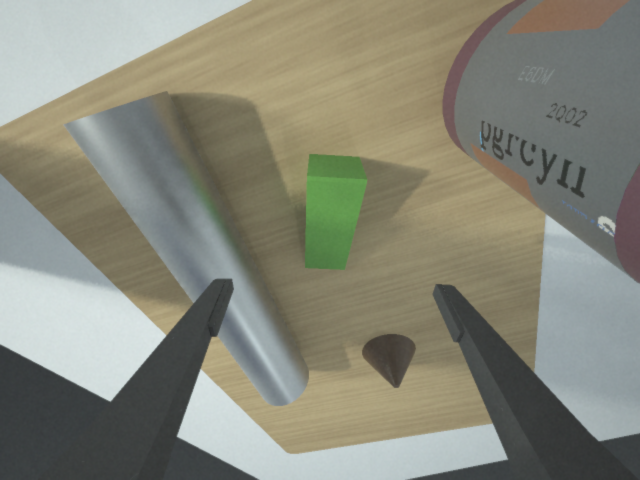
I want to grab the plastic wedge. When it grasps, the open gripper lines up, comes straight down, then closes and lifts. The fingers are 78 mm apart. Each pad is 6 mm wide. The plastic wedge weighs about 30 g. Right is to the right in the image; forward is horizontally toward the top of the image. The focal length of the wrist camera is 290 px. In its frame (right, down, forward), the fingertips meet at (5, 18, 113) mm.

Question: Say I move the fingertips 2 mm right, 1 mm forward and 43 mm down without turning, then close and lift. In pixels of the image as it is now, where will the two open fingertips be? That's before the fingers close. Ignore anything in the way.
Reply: (258, 225) and (411, 229)

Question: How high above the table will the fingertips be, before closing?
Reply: 23 mm

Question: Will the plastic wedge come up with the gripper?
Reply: No.

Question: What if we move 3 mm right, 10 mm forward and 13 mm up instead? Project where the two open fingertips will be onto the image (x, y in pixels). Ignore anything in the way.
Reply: (228, 288) and (463, 294)

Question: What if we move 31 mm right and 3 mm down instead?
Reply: (313, 278) and (508, 283)
